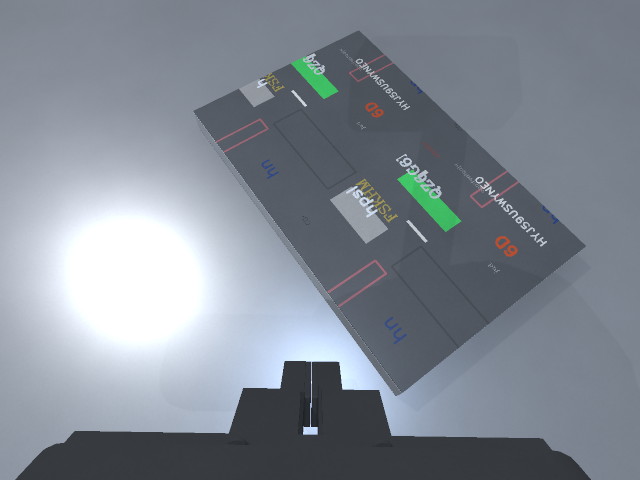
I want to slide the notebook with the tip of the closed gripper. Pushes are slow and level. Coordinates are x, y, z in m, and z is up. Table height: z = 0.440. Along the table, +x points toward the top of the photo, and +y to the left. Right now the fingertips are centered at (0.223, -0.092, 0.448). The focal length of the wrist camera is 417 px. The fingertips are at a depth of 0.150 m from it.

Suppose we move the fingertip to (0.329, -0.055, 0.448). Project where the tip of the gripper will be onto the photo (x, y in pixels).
(234, 136)

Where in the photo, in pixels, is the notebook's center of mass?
(374, 181)

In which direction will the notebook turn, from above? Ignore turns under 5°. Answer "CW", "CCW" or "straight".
CW

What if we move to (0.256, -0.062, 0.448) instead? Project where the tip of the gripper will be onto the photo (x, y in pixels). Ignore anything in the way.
(236, 284)
